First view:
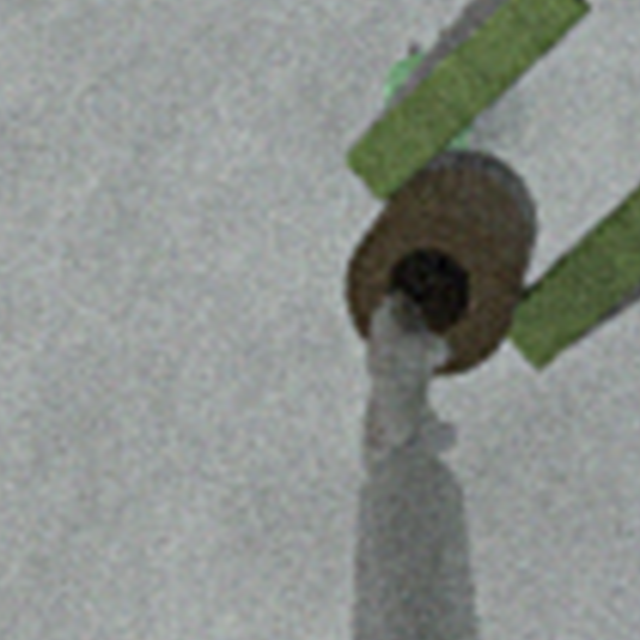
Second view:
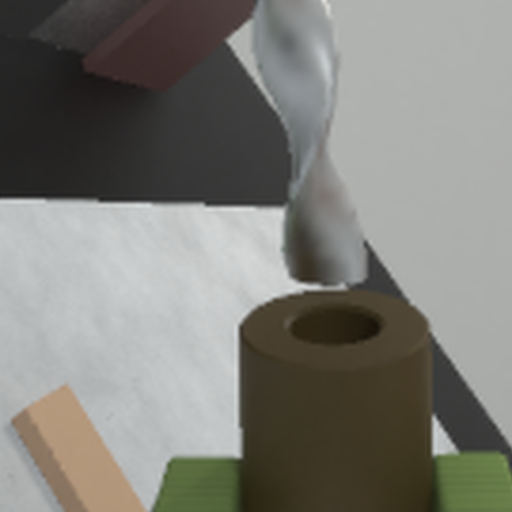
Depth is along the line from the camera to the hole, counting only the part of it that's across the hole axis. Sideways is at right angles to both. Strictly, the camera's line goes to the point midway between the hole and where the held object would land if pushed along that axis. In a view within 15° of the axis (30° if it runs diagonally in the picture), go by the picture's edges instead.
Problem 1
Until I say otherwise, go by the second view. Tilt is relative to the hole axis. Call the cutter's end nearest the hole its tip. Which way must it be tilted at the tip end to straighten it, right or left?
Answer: left
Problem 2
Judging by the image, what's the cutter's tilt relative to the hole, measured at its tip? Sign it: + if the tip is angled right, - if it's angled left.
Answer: 7°
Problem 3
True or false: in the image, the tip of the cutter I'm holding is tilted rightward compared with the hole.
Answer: True
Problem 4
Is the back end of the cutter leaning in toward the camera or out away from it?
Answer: toward
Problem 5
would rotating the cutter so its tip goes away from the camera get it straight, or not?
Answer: no
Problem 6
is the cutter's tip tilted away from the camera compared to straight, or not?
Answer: yes
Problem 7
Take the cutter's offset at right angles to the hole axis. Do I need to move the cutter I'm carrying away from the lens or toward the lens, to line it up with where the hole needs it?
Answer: I need to move it toward the lens.
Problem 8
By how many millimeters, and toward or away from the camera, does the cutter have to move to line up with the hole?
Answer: 4 mm toward the camera.
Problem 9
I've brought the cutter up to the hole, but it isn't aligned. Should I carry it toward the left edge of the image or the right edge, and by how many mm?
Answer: The right edge, 1 mm
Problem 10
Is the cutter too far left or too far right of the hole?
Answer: left
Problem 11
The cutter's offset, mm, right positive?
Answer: -1 mm
